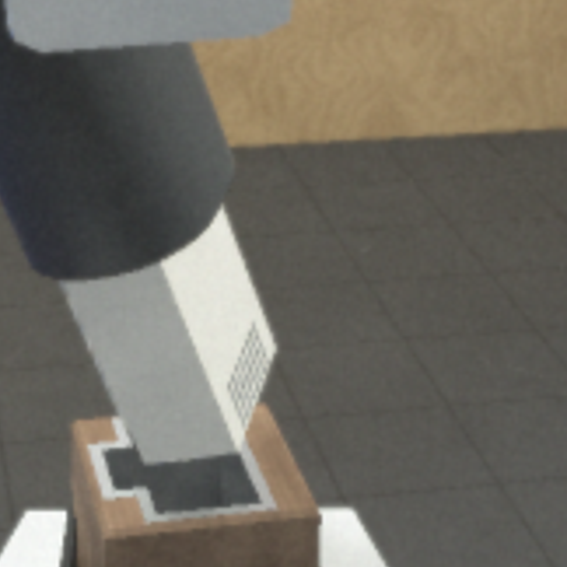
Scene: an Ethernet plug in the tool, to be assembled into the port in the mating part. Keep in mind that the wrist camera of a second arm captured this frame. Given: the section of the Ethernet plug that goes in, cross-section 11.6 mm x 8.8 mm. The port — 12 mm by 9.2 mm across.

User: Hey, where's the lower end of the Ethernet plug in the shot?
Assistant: [213, 407]
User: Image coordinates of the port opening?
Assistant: [190, 462]
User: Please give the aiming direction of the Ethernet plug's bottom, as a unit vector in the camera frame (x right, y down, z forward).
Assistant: [0.33, 0.82, 0.47]
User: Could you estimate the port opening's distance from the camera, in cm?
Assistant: 11.6 cm
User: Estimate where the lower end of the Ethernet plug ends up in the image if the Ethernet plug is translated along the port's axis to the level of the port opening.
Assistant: [212, 460]
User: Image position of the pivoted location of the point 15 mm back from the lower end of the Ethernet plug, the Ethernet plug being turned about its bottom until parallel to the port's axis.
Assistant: [217, 199]
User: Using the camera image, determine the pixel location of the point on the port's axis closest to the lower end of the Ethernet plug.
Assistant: [191, 408]
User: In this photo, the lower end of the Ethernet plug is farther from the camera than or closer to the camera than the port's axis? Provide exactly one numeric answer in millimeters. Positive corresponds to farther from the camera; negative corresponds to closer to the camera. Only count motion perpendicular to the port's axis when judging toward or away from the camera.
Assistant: 0.3
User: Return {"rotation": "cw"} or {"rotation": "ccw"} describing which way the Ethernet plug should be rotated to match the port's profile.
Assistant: {"rotation": "ccw"}
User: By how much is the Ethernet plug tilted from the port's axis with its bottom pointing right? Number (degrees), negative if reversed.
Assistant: 20
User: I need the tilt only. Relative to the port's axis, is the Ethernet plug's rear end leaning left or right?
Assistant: Left
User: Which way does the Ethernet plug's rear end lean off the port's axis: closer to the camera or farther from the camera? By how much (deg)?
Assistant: 4° closer
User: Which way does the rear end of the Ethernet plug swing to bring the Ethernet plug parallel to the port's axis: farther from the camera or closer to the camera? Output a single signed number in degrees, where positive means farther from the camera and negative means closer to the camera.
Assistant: 4
